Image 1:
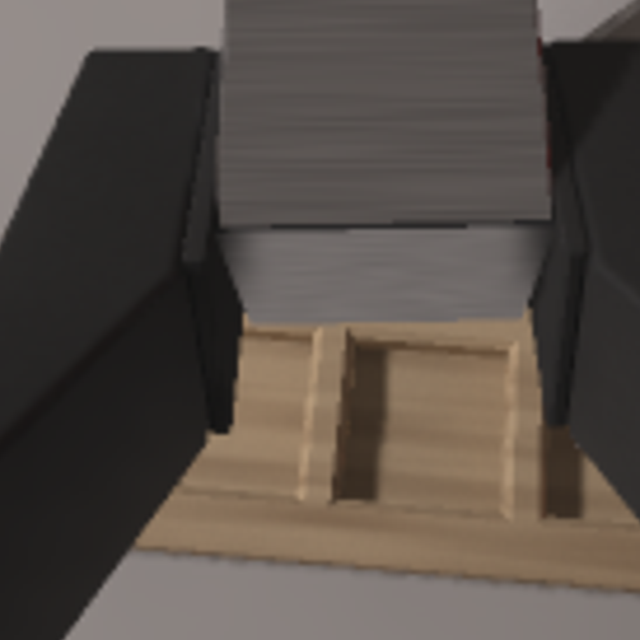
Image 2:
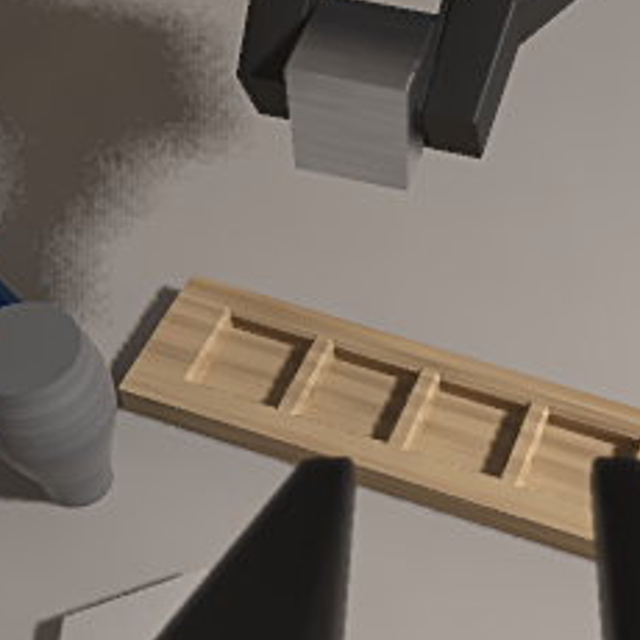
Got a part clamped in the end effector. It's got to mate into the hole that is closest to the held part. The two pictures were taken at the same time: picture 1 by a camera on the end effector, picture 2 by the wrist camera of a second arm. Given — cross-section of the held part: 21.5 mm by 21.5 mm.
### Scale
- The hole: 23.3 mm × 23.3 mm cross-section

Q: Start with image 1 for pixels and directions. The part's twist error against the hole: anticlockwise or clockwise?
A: The twist error is anticlockwise.

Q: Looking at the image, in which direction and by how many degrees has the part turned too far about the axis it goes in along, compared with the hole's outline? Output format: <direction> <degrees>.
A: counterclockwise 5.7

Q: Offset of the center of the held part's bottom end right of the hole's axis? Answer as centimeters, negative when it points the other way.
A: -0.59

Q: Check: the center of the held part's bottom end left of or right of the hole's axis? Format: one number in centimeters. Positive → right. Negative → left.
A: -0.59

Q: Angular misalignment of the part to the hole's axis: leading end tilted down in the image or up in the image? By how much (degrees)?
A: 0.0°

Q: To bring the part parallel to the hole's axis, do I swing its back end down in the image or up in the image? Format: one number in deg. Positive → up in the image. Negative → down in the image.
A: 0.0

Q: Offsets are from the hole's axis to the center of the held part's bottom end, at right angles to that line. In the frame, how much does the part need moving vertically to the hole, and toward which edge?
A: 2.9 mm, toward the bottom edge

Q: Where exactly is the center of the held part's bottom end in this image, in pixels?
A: [383, 196]

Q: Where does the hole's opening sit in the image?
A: [426, 421]

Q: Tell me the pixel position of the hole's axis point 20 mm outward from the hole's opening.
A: [430, 392]

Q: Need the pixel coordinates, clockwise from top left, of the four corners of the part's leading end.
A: [258, 83], [504, 79], [521, 320], [251, 326]

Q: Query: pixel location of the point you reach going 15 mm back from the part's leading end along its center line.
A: [382, 123]

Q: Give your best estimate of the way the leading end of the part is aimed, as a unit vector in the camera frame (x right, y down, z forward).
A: [0.00, 0.43, 0.90]

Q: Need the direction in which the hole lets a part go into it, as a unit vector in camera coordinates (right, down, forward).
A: [0.00, 0.43, 0.90]

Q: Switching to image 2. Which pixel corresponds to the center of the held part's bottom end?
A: [367, 142]

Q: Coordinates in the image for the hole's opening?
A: [358, 390]

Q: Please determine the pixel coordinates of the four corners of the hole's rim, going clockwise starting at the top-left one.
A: [333, 343], [417, 369], [384, 439], [297, 411]

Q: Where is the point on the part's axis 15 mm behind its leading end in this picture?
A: [364, 77]

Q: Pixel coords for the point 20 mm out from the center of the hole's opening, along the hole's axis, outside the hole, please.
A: [355, 339]

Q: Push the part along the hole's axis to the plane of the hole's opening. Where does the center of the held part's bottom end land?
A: [377, 404]

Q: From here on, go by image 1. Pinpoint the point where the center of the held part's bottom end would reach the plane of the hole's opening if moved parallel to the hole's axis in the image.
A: [386, 401]
